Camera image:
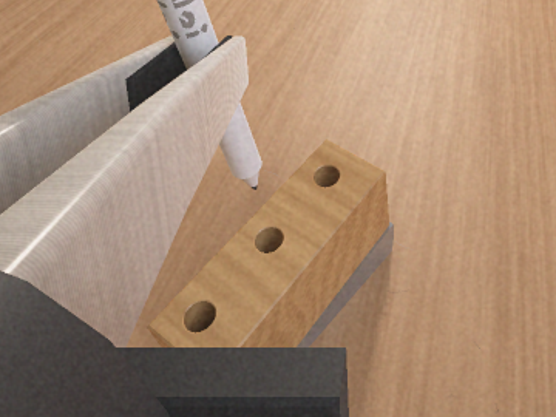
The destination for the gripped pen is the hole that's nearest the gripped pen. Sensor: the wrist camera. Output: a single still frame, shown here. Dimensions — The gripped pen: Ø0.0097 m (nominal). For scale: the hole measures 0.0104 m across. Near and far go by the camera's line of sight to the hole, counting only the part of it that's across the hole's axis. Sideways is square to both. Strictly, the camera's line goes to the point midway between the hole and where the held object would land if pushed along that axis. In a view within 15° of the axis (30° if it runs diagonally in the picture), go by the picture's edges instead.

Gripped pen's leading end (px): (255, 188)
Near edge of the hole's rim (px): (272, 251)
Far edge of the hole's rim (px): (265, 228)
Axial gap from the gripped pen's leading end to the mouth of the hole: 33 mm
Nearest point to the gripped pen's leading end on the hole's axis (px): (251, 187)
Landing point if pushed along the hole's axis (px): (272, 240)

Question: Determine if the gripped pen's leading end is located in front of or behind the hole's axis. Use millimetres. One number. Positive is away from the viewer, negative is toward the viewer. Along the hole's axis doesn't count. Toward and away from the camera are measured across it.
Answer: -1

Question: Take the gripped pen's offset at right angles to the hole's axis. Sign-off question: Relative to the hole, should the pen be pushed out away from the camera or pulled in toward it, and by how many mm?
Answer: Out away from the camera, 1 mm

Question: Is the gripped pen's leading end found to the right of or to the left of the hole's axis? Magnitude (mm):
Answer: Right, 1 mm
